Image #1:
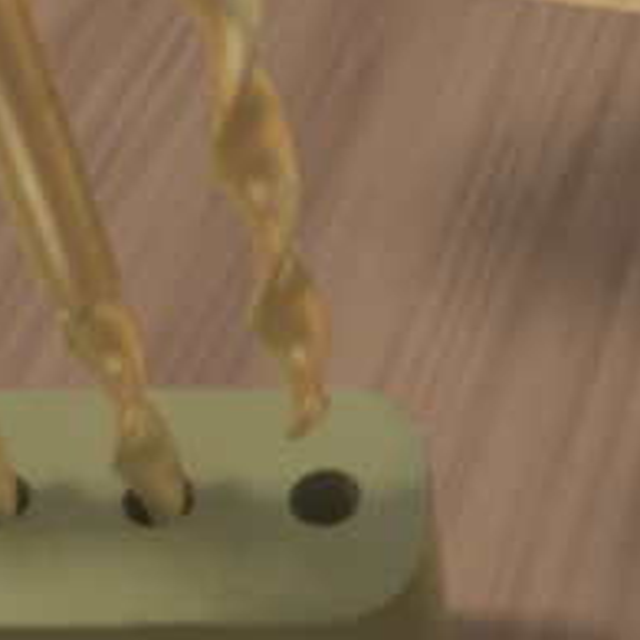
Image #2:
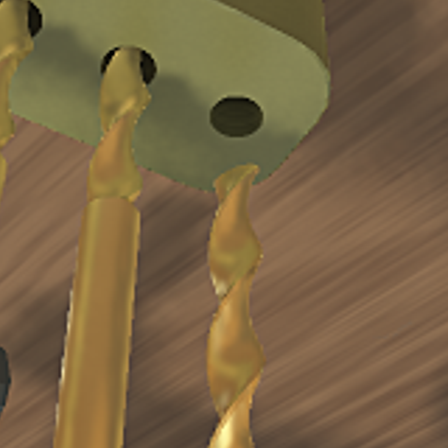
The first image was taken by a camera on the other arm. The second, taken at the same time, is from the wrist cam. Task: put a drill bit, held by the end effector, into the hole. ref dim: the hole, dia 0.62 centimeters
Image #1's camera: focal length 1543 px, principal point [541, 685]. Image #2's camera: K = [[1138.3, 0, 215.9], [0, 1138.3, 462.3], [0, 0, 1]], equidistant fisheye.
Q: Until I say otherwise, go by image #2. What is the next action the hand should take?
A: It's lined up and straight, so guide it straight in.
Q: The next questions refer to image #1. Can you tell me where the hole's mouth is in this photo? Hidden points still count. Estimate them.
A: [325, 497]
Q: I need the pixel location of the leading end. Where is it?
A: [307, 415]
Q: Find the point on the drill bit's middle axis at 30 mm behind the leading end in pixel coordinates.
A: [236, 85]
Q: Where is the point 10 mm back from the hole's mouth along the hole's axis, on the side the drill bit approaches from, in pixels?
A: [307, 416]
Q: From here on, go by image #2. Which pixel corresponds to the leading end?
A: [236, 176]
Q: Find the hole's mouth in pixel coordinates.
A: [236, 117]
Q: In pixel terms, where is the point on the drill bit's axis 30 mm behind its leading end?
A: [235, 393]
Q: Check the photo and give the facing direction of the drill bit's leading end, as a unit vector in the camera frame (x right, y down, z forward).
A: [0.01, -0.83, 0.56]
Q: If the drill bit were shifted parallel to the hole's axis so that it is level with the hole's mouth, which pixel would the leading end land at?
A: [236, 118]
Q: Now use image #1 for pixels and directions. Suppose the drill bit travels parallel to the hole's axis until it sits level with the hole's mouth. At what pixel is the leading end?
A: [325, 498]
